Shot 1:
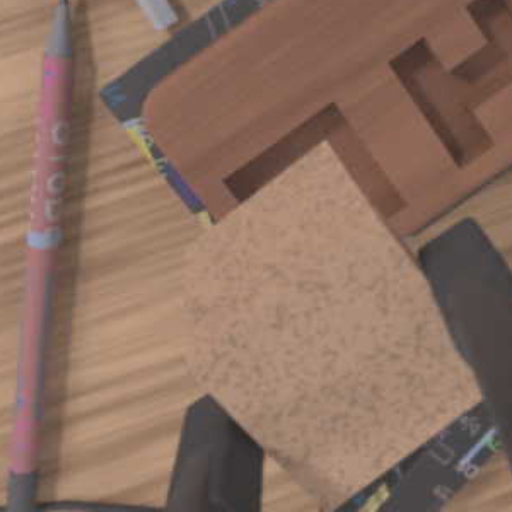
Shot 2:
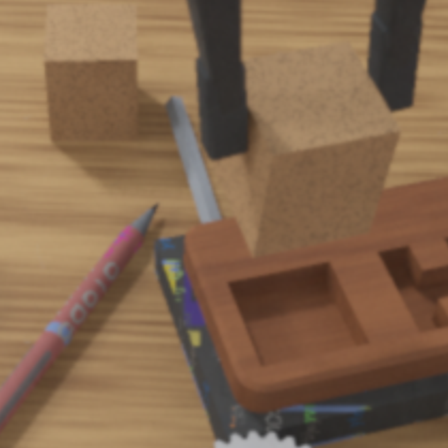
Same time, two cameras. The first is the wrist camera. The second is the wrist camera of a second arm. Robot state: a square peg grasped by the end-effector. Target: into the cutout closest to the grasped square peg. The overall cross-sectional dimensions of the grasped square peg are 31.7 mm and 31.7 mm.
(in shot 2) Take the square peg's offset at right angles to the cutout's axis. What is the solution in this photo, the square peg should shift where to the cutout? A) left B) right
B
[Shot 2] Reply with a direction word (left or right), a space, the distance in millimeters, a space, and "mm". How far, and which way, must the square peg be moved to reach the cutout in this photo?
right 6.8 mm
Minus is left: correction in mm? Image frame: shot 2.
6.8 mm
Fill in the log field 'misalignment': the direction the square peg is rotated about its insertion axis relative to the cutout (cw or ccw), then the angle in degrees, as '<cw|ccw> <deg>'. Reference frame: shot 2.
ccw 2
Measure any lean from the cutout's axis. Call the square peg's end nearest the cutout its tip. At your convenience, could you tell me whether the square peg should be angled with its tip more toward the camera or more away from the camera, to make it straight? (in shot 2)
Toward
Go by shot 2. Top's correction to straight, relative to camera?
3° away from the camera.
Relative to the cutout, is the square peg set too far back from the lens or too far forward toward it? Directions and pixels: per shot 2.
Too far back from the lens, 2.9 mm.
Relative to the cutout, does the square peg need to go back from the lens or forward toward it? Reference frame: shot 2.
Forward toward the lens, 2.9 mm.
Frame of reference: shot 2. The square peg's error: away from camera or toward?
Away from the camera.
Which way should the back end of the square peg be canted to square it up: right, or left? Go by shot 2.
It should be canted left.
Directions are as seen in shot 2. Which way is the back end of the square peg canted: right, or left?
It's canted right.
